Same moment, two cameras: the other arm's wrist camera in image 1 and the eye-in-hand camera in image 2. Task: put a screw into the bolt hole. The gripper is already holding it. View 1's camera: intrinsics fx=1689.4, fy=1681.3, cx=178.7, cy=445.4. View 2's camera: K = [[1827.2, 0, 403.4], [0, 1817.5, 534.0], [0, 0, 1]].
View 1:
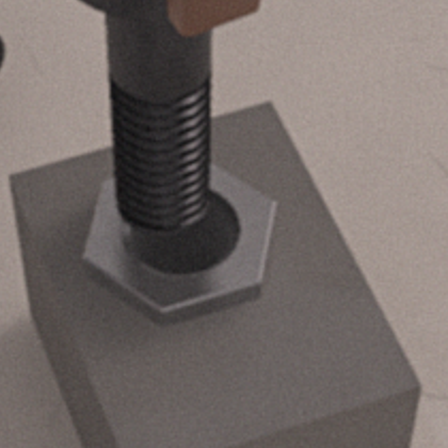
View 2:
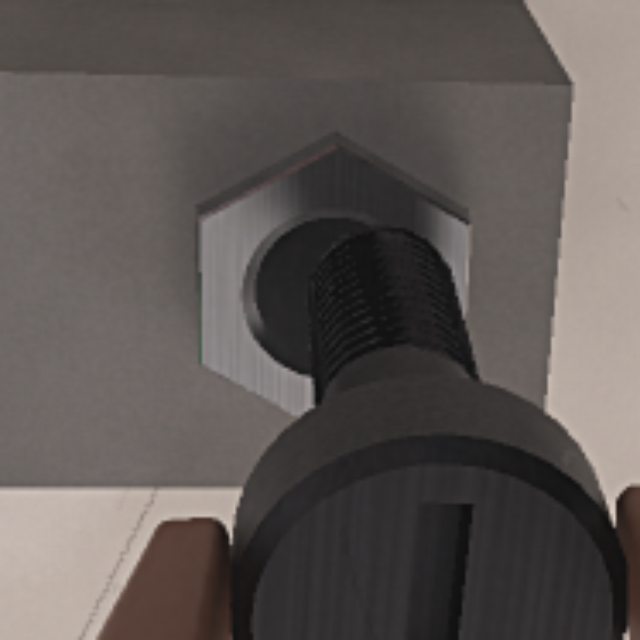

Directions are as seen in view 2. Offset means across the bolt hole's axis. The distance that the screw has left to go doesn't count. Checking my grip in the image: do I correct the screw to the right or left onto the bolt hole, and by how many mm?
Left, 5.1 mm
